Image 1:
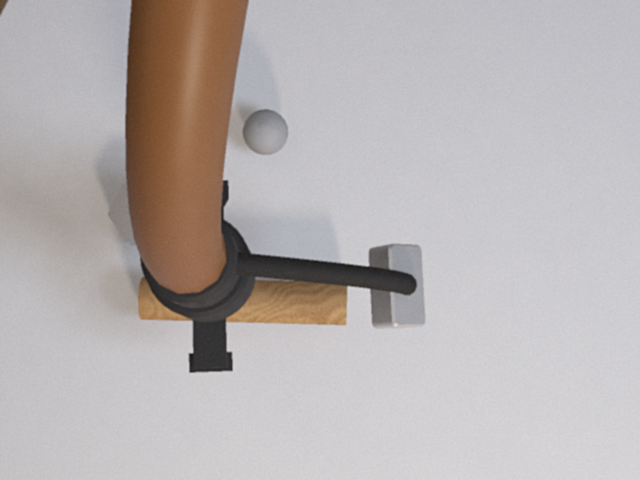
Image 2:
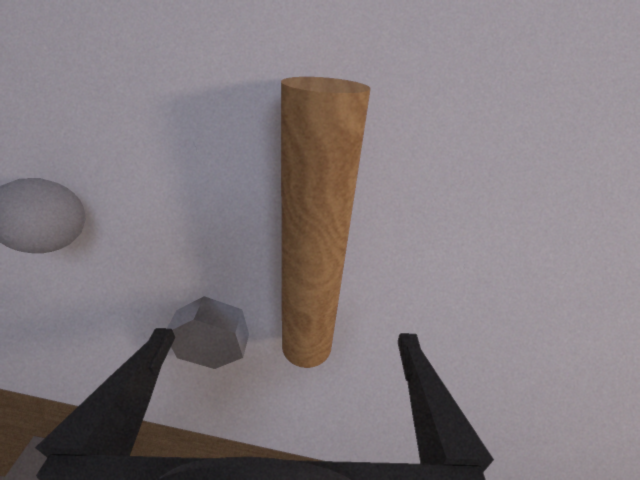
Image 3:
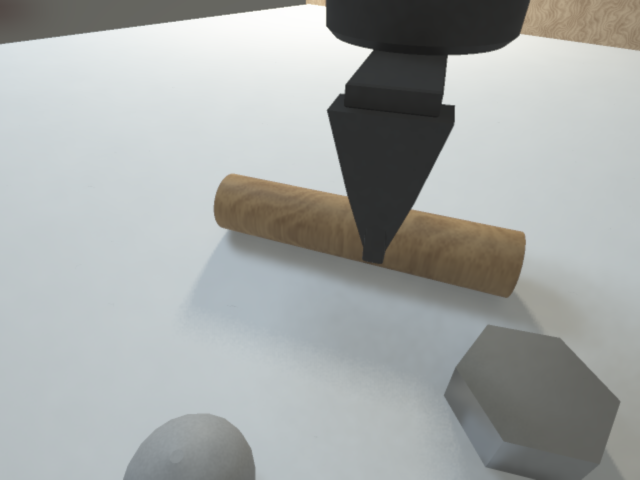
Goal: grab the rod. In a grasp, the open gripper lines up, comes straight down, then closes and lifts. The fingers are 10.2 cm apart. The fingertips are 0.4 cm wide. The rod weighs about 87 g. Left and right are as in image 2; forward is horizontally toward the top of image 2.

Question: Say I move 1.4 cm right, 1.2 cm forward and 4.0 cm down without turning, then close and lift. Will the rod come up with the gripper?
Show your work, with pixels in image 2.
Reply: Open fingertips: [225, 257] and [414, 260]
Their height above the table: 1.7 cm
Way in: clear.
The fingers overlap it by 1.7 cm from their tips.
Width at the pads: 3.4 cm
Once gripped, the pads press on it about 5° from head-on.
Weight: about 87 g
Center of mass: [313, 252], 0.5 cm horizontally from the middle of where it's gripped
The pads can hold that.
Answer: Yes

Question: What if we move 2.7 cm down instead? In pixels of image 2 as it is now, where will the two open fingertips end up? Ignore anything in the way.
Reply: [194, 290] and [387, 293]

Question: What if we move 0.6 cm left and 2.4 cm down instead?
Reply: [182, 294] and [378, 298]
